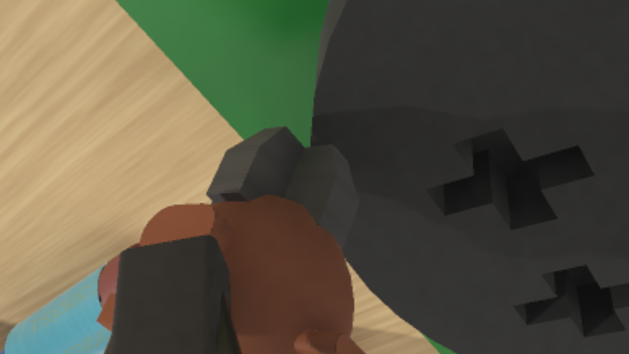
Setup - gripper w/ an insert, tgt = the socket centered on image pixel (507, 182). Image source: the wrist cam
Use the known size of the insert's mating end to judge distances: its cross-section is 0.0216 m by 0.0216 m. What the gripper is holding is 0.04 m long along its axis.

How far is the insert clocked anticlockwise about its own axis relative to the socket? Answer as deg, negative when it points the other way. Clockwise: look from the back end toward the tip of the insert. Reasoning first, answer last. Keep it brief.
Across its tip, its midline runs from (275, 127) to (326, 184)
Matched to the socket, that would run from (276, 127) to (325, 184)
So it's rolled about 1° anticlockwise
So: 1

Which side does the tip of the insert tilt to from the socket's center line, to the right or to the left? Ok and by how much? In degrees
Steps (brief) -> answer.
Tip at (301, 156)
20 mm back along its center line: (252, 274)
If it were straight, that would be at (289, 270)
The difference has a component of 39.5 px to the left
At about 7.42 px/mm, that's 39.5 / 7.42 = 5.3 mm
Its back end leans asin(5.3 / 20) = 15° that way, so its tip points to the right
So: 15° right

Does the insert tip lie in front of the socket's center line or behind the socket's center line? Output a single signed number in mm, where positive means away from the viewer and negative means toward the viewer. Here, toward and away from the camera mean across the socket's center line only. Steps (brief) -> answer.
Tip at (301, 156), socket at (507, 182)
Gap along the axis ≈ 3.3 mm
Pushed straight in, it lands at (303, 140)
Its miss has a component of 43.8 px toward the viewer
Scale that way ≈ 4.41 px/mm
Offset = 43.8 / 4.41 = 9.9 mm
So: -9.9

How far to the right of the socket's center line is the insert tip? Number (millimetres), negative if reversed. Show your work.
Tip at (301, 156), socket at (507, 182)
Gap along the axis ≈ 3.3 mm
Pushed straight in, it lands at (303, 140)
Its miss has a component of 204.1 px to the left
Scale that way ≈ 6.88 px/mm
Offset = 204.1 / 6.88 = 29.7 mm
So: -29.7

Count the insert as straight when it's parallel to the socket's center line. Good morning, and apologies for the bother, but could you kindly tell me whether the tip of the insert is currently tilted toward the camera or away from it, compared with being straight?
Toward

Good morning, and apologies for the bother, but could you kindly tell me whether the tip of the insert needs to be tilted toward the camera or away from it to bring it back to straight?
Away
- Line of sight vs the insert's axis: 59°
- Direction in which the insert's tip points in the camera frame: [0.38, -0.81, 0.45]
